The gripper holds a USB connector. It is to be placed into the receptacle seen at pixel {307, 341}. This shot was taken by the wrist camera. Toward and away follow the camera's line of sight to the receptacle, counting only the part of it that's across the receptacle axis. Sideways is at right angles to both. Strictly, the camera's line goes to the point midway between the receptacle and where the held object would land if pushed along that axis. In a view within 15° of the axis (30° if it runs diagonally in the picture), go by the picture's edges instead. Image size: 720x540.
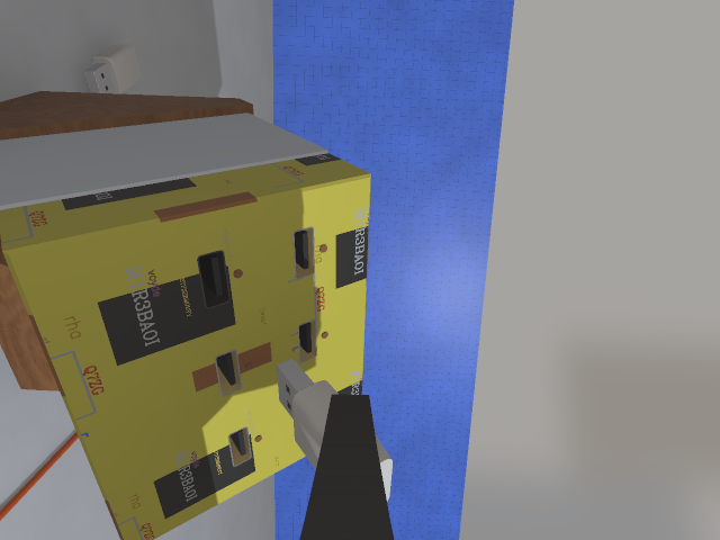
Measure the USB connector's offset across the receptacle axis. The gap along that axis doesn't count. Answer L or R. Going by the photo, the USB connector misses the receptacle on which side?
L
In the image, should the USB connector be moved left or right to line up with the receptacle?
Right
